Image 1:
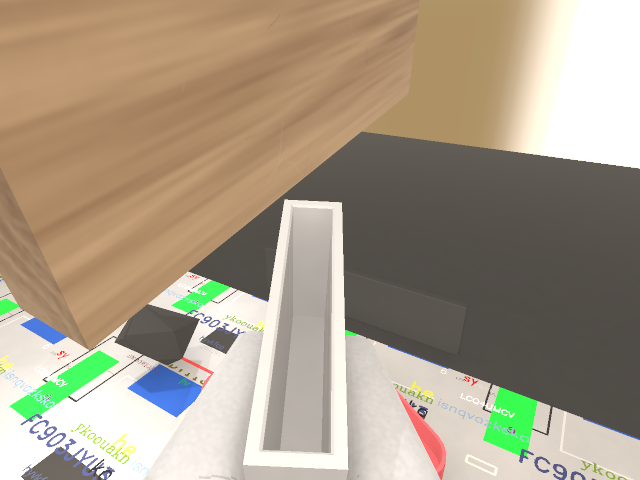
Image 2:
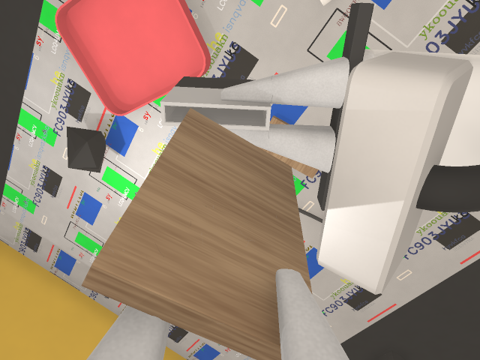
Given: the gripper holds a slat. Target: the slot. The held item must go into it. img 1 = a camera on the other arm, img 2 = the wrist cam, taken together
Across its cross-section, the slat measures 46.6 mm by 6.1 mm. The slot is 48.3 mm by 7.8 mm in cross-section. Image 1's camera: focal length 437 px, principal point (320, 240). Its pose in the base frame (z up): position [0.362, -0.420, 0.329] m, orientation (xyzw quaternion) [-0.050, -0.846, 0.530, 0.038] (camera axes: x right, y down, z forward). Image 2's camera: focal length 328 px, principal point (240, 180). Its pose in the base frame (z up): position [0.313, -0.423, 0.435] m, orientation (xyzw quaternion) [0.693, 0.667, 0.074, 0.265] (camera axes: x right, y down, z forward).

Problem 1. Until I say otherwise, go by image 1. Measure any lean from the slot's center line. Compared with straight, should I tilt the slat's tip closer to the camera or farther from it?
Farther from the camera.
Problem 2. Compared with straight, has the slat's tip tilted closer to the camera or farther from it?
Closer to the camera.
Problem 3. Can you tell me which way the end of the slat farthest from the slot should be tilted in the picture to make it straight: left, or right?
Right
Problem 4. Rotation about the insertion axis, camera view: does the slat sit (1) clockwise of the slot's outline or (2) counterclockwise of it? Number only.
1
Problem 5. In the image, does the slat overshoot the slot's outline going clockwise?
Yes.
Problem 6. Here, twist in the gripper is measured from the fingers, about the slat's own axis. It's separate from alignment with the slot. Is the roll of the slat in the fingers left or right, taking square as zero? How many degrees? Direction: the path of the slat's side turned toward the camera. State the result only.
Left, 28.4°
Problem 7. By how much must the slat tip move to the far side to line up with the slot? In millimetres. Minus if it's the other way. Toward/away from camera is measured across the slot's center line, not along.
11.7
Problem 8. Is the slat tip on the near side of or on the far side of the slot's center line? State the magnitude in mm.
Near side, 11.7 mm
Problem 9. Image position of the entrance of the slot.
(307, 295)
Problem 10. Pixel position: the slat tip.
(286, 163)
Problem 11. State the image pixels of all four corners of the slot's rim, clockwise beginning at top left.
(293, 205), (332, 207), (331, 451), (262, 448)
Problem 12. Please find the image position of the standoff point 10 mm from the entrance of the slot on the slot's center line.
(308, 246)
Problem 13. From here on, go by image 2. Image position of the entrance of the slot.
(215, 116)
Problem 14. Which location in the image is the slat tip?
(238, 144)
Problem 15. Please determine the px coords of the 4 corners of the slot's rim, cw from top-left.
(164, 105), (266, 110), (265, 126), (165, 121)
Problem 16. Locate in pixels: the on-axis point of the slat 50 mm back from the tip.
(227, 218)
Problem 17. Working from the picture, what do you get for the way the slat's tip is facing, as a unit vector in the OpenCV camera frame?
[0.06, -0.49, 0.87]
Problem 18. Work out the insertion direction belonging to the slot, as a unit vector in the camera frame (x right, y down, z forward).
[0.02, -0.46, 0.89]
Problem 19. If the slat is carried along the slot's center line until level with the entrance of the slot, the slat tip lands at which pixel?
(240, 121)
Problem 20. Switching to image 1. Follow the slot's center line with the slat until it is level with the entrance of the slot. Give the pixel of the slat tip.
(288, 357)
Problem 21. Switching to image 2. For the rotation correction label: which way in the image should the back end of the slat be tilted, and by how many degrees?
Right, 2.2°
